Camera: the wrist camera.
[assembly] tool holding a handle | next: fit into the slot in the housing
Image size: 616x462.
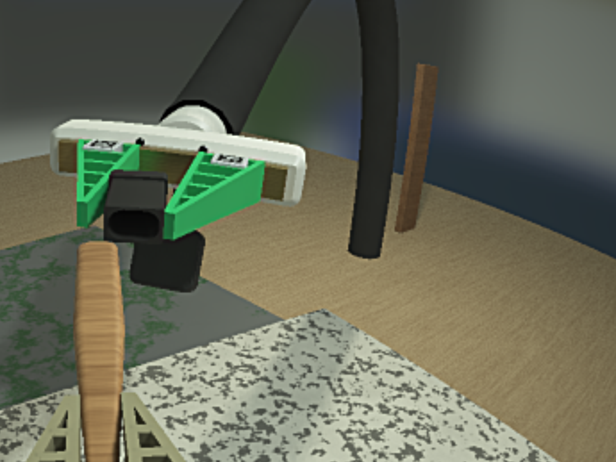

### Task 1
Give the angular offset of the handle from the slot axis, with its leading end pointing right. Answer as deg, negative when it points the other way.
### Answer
-6

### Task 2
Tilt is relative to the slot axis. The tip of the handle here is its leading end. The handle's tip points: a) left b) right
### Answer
a

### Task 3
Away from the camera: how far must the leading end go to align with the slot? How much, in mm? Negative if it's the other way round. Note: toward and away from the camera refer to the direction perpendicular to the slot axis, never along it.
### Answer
0

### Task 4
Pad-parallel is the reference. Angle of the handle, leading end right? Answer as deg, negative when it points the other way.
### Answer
1
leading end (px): (97, 246)
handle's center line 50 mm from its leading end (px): (98, 319)
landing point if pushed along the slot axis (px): (103, 220)
